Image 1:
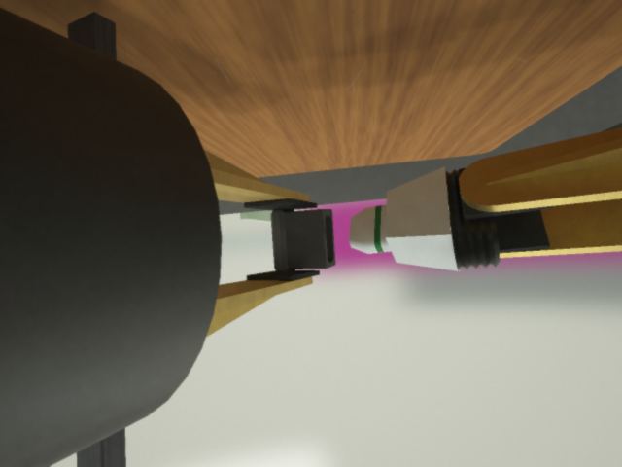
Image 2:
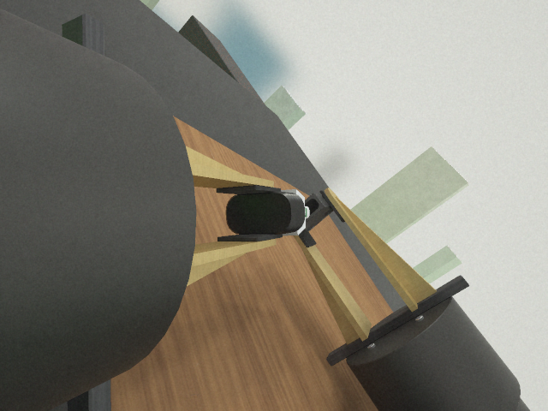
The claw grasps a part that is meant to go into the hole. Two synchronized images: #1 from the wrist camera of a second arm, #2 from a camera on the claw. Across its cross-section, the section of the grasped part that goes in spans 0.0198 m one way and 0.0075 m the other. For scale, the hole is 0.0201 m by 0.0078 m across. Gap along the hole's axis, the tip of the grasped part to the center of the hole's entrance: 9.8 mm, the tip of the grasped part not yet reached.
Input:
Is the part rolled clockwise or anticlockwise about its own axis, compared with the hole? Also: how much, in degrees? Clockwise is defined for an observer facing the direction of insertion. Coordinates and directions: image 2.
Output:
clockwise, 38 degrees
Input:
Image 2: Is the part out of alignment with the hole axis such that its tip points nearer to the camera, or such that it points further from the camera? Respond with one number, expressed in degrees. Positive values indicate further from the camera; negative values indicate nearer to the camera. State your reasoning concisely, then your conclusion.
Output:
If it were straight, the part would be seen about 19° from end-on
It's seen about 23° from end-on
Its rear end leans 23 - 19 = 4° further from the camera, so its tip points nearer to the camera
So: -4
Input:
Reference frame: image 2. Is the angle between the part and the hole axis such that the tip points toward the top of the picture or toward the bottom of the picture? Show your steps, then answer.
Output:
Tip at [298, 212]
50 mm back along its center line: [259, 213]
If it were straight, that would be at [264, 208]
The difference has a component of 5.8 px toward the bottom of the picture
At about 2.04 px/mm, that's 5.8 / 2.04 = 2.8 mm
Its rear end leans asin(2.8 / 50) = 3° that way, so its tip points toward the top of the picture
So: up
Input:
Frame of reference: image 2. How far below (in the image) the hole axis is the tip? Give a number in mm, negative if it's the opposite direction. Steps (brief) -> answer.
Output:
Tip at [298, 212], hole at [305, 211]
Gap along the axis ≈ 9.8 mm
Pushed straight in, it lands at [303, 213]
Its miss has a component of 2.3 px toward the bottom of the picture
Scale that way ≈ 1.53 px/mm
Offset = 2.3 / 1.53 = 1.5 mm
So: 1.5
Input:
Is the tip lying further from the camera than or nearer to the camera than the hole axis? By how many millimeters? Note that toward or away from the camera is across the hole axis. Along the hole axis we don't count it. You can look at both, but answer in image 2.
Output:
further, 1.4 mm
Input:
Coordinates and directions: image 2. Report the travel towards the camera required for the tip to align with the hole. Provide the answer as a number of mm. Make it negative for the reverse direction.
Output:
1.4
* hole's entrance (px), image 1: [329, 238]
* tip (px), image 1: [351, 232]
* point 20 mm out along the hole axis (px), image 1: [376, 236]
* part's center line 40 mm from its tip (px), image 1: [456, 218]
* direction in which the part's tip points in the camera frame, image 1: [-0.91, 0.13, 0.40]
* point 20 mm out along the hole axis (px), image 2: [295, 209]
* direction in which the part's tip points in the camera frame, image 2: [0.45, 0.01, 0.89]
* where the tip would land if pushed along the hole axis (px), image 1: [329, 233]
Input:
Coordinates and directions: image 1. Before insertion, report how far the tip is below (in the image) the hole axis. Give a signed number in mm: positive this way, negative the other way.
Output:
-2.0
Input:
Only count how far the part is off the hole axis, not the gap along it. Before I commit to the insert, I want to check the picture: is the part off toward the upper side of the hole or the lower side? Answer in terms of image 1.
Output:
It's off toward the upper side in the picture.
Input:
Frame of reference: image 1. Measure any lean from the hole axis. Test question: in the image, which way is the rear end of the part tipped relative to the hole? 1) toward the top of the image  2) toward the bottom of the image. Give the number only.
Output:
1
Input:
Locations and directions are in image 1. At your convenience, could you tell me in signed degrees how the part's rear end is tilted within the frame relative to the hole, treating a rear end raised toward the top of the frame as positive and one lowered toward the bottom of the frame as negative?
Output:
+5°
